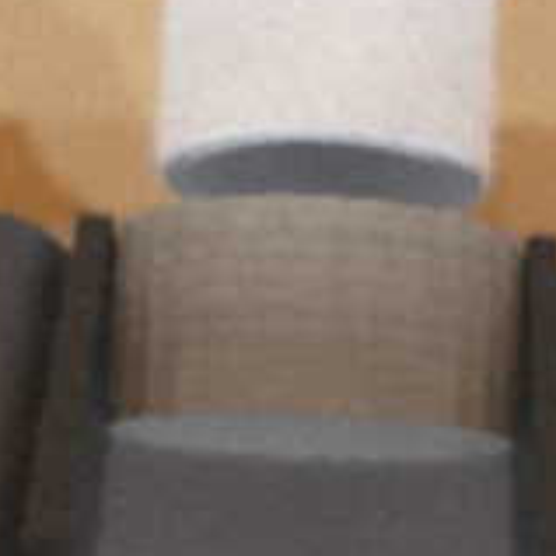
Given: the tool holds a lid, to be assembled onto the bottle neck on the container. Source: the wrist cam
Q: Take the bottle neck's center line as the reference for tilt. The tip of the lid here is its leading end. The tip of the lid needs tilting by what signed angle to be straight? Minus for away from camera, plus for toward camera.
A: -4°
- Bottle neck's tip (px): [323, 186]
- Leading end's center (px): [320, 243]
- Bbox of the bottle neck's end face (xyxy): [162, 131, 482, 232]
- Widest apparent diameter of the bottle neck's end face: 320 px
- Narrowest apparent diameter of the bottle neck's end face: 99 px
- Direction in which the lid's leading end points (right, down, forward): [0.04, -0.99, 0.14]
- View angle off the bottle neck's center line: 72°
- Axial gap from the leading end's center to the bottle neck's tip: 0.40 cm
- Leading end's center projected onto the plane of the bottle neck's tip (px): [322, 185]
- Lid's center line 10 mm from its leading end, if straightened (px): [313, 393]
